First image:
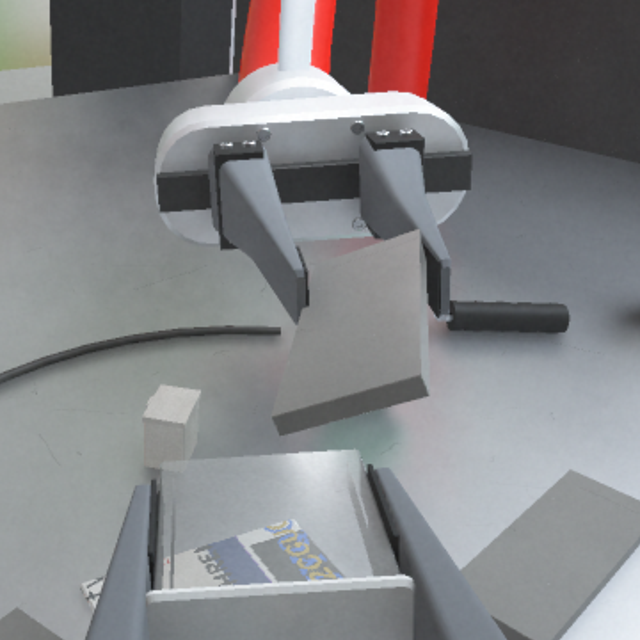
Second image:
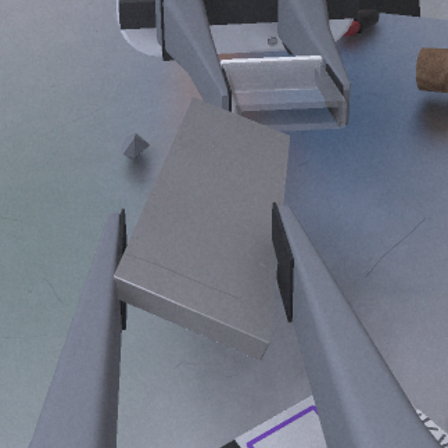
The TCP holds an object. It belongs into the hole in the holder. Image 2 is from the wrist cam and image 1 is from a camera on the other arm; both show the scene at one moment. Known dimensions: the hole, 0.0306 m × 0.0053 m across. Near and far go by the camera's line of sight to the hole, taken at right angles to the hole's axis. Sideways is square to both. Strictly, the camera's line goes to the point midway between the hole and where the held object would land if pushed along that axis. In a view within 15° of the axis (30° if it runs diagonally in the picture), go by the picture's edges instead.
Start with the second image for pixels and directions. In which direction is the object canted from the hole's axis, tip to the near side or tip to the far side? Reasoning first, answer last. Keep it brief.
Tip at [238, 122]
50 mm back along its center line: [213, 216]
If it were straight, that would be at [266, 221]
The difference has a component of 17.5 px to the near side
At about 3.85 px/mm, that's 17.5 / 3.85 = 4.5 mm
Its rear end leans asin(4.5 / 50) = 5° that way, so its tip points to the far side
Answer: Far side

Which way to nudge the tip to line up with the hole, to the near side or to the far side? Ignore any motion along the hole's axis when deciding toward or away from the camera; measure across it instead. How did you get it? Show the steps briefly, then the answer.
The second image: tip at [238, 122], hole at [290, 116]
The first image: tip at [348, 407], hole at [260, 479]
Let g be the gap along the axis, d the offset away from the second image's camera, and s the offset to the right in the second image
s ≈ -15.1 mm
In the second image it looks -4.3 mm out along the axis: 0.47 g + 0.88 d + 0.06 s = -4.3
In the first image it looks 11.2 mm out along the axis: 0.55 g - 0.77 d + 0.32 s = 11.2
Solving: g = 13.6 mm, d = -11.1 mm
Answer: Far side

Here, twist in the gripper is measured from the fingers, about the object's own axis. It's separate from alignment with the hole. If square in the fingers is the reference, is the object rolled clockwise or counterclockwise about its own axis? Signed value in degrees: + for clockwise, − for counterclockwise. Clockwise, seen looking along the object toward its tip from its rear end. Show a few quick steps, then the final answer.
Across its tip, its midline runs from [190, 103] to [287, 141]
Square in the fingers, that would run from [187, 119] to [290, 125]
So it's rolled about 21° clockwise
Answer: +21

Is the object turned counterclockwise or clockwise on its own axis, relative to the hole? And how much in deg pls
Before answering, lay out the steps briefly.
Across its tip, its midline runs from [190, 103] to [287, 141]
Matched to the hole, that would run from [187, 119] to [290, 125]
So it's rolled about 21° clockwise
Answer: 21° clockwise

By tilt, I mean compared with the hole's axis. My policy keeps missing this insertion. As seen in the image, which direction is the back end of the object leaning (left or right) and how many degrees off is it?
Left, 12 degrees
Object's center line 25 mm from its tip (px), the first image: [356, 348]
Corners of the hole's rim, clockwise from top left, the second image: [241, 111], [339, 107], [338, 122], [241, 126]
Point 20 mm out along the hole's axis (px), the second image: [303, 147]
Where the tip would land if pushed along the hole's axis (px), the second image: [233, 103]
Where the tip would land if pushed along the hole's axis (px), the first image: [361, 445]

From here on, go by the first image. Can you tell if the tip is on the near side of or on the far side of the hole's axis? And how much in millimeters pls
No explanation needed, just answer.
2.5 mm to the near side

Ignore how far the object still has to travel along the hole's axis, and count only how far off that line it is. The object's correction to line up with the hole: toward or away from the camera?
Away
